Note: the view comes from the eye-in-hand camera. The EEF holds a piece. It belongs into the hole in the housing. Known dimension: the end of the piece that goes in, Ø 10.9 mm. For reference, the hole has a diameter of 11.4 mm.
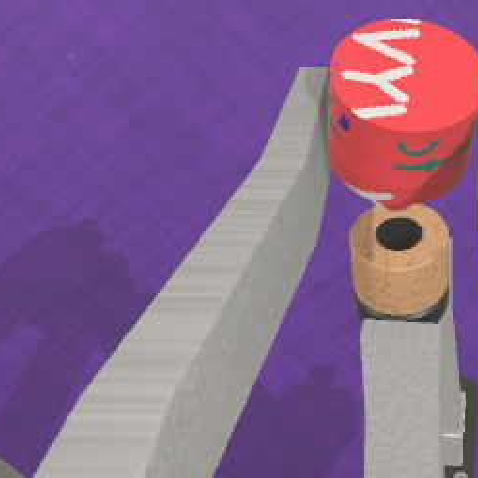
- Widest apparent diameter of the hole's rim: 49 px
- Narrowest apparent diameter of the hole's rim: 33 px
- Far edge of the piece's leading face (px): (392, 169)
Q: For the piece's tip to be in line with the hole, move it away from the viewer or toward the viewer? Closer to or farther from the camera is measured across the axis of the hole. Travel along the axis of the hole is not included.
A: Away
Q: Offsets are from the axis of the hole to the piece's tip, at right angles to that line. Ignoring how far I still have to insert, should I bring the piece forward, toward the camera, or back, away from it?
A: I should bring it back.
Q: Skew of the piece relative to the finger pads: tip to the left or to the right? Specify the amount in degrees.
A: Left, 7 degrees
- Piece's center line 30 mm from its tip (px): (407, 87)
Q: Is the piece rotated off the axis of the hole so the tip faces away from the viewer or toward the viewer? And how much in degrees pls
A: Away, 14 degrees
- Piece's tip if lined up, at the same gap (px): (395, 139)
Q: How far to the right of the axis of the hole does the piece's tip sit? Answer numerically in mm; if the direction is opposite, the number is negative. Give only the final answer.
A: -0.9
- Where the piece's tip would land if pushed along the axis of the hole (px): (397, 286)
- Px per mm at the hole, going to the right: 4.3
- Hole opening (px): (399, 233)
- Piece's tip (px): (393, 190)
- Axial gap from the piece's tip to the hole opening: 27.5 mm
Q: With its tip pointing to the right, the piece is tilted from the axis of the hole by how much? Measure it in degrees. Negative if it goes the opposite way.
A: -6
